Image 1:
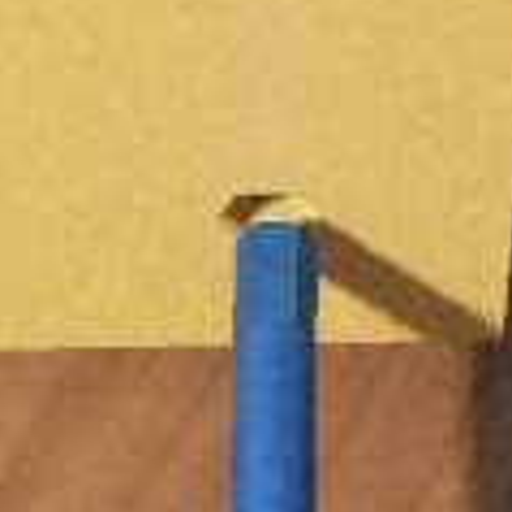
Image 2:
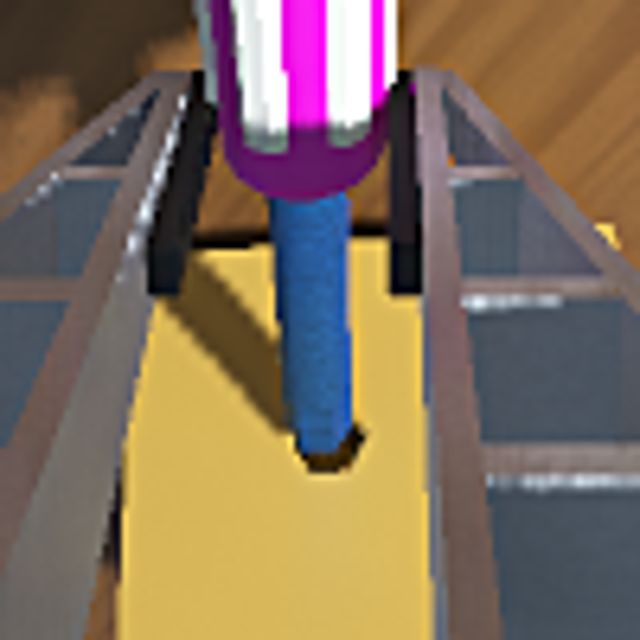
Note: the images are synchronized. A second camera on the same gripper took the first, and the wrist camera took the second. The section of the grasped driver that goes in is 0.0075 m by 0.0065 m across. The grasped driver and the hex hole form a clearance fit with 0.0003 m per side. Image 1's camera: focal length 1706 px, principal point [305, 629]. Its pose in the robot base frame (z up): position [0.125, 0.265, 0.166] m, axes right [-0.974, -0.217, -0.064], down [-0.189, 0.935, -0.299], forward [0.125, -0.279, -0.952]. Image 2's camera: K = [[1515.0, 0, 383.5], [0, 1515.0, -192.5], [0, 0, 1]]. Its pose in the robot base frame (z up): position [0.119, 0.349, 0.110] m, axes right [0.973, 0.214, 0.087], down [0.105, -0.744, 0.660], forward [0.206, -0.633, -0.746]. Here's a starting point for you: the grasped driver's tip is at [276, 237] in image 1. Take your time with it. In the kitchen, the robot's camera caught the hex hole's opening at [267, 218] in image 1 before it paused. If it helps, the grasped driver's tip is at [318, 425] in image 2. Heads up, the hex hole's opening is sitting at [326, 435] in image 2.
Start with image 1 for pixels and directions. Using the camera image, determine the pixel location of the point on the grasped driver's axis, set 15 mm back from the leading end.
[274, 392]
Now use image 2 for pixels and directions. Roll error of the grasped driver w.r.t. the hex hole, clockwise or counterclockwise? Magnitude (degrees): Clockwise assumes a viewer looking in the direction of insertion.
5 degrees clockwise
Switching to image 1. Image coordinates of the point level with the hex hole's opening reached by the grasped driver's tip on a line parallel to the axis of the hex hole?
[276, 221]
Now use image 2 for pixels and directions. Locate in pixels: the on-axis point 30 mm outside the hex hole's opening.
[321, 290]
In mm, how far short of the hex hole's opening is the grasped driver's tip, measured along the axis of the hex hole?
2 mm
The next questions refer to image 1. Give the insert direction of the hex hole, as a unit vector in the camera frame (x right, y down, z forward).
[0.01, -0.95, 0.30]
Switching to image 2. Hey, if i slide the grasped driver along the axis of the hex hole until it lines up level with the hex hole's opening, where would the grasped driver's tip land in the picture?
[319, 432]
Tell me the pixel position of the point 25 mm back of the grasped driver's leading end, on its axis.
[312, 297]
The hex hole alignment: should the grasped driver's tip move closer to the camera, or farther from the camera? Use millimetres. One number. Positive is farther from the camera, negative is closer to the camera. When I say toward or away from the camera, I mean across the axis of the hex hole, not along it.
0
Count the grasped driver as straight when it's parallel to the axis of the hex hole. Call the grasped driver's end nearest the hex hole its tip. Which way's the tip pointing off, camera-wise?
Toward the camera.
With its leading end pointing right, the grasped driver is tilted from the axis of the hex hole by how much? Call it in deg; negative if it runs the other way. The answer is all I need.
0
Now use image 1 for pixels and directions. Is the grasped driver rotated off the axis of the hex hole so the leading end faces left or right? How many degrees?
0 degrees
